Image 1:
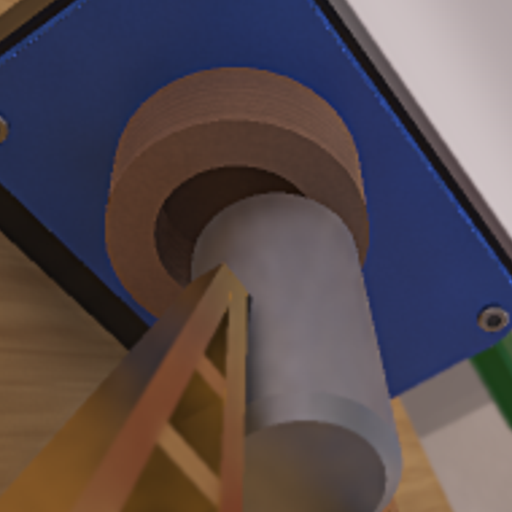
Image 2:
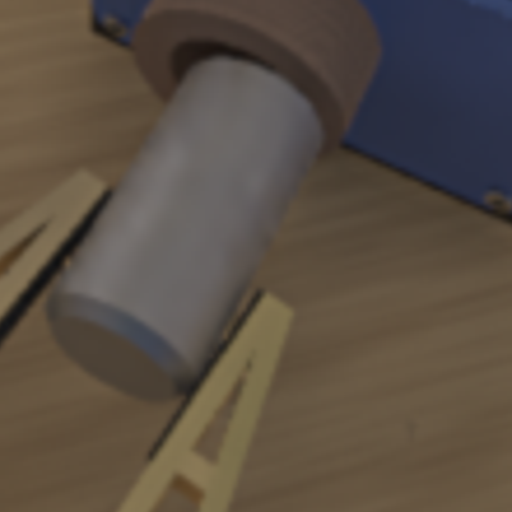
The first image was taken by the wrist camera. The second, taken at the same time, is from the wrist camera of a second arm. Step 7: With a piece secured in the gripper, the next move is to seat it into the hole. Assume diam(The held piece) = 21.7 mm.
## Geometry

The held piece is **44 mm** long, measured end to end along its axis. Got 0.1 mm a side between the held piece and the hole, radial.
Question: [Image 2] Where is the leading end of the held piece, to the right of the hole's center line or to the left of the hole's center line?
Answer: right

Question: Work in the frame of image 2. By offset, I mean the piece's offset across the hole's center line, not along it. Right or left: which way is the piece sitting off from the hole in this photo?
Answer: right

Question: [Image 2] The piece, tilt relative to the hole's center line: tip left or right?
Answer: right

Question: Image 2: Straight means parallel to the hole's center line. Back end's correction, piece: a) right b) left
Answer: a

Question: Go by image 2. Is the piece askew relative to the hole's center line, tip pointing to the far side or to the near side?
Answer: far side

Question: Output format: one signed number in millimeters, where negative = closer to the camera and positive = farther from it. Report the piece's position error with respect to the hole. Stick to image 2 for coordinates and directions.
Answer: -3
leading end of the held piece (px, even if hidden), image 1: (274, 258)
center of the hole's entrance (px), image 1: (238, 238)
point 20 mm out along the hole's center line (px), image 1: (238, 333)
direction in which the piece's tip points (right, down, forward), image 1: [-0.11, -0.61, 0.78]
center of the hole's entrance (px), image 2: (235, 88)
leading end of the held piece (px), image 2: (258, 101)
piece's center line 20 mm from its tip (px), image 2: (197, 209)
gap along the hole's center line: 2 mm
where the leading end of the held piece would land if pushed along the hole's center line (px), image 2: (264, 91)
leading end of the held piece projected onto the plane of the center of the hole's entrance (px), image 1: (274, 250)
